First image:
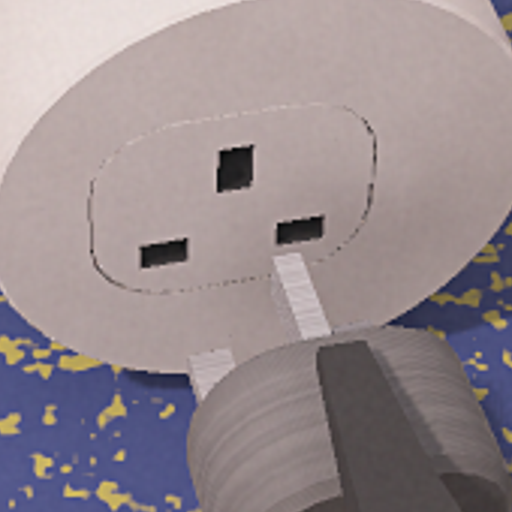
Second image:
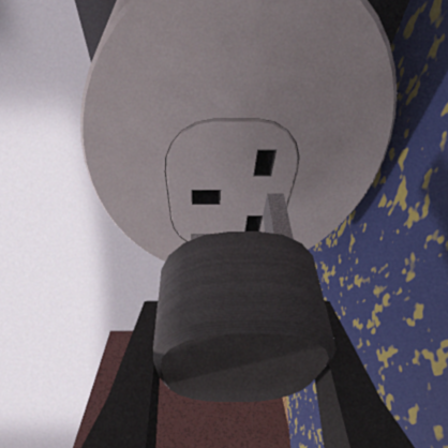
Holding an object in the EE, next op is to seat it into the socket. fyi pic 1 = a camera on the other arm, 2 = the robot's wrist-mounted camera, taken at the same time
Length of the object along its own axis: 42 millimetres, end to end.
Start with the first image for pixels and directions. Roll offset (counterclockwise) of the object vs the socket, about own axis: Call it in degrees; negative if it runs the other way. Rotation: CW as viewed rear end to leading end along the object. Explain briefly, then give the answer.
Across its leading end, its midline runs from [188, 322] to [373, 284]
Matched to the socket, that would run from [188, 322] to [373, 284]
So it's rolled about 0°
=> 0
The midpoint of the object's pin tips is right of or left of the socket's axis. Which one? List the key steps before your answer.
Leading end at [281, 303], socket at [233, 201]
Gap along the axis ≈ 20.6 mm
Pushed straight in, it lands at [247, 198]
Its miss has a component of 14.1 px right
Scale that way ≈ 6.5 px/mm
Offset = 14.1 / 6.5 = 2.2 mm
=> right
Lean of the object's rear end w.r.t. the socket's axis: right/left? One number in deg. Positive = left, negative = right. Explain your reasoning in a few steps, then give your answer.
Leading end at [281, 303]
20 mm back along its center line: [323, 415]
If it were straight, that would be at [319, 416]
The difference has a component of 4.6 px right
At about 7.23 px/mm, that's 4.6 / 7.23 = 0.6 mm
Its rear end leans asin(0.6 / 20) = 2° that way, so its leading end points left
=> -2
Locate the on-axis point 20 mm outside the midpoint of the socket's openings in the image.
[266, 303]
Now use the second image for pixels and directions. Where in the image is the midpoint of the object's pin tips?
[231, 238]
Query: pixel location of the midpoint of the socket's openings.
[229, 197]
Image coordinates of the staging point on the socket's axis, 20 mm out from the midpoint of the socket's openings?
[231, 242]
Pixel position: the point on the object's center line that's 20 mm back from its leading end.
[234, 293]
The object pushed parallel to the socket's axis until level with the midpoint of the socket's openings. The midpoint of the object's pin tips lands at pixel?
[228, 191]
